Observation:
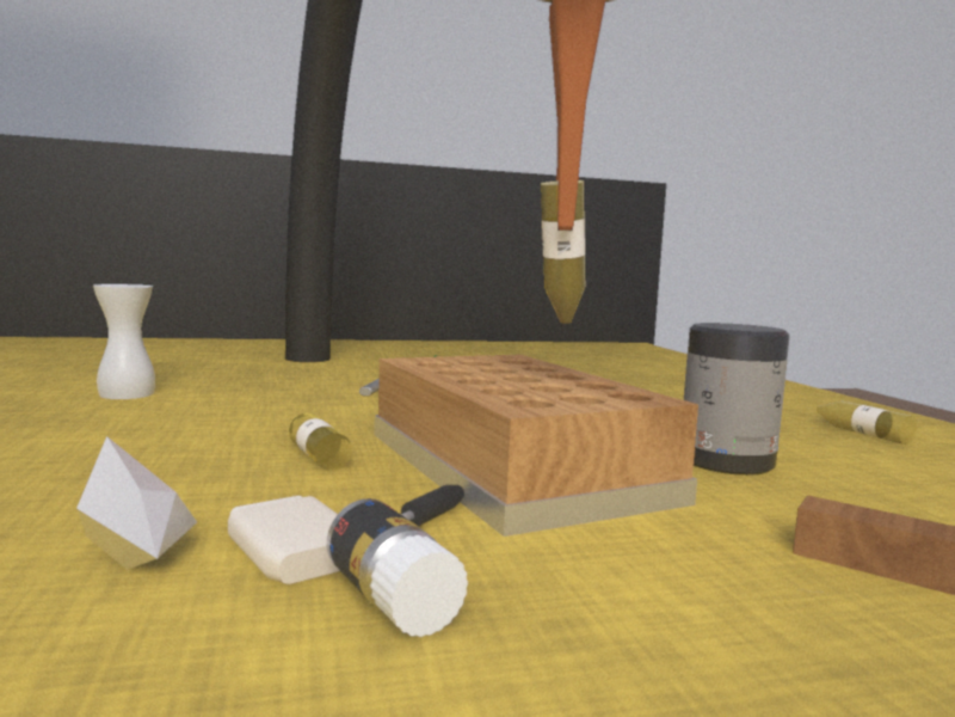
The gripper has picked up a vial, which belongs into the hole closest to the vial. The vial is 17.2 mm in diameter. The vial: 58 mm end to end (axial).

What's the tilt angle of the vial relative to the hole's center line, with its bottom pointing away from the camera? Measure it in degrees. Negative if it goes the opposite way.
11
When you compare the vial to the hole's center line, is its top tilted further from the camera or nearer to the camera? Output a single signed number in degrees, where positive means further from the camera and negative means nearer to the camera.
-11
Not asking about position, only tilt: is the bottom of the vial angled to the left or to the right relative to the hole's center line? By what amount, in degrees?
5 deg right
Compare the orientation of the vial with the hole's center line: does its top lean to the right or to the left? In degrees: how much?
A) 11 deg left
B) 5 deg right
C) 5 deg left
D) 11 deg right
C
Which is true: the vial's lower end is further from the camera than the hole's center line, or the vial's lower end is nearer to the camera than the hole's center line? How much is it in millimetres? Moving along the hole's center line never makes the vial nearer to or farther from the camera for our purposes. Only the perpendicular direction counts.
Can't tell exactly from this view: probably between 10.0 mm nearer and 2.0 mm further. A closer look or another angle would help.
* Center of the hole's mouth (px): (550, 388)
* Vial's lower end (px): (565, 322)
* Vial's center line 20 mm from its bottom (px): (564, 276)
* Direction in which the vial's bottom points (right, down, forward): [0.07, 0.95, 0.32]
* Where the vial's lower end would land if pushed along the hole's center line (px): (561, 389)
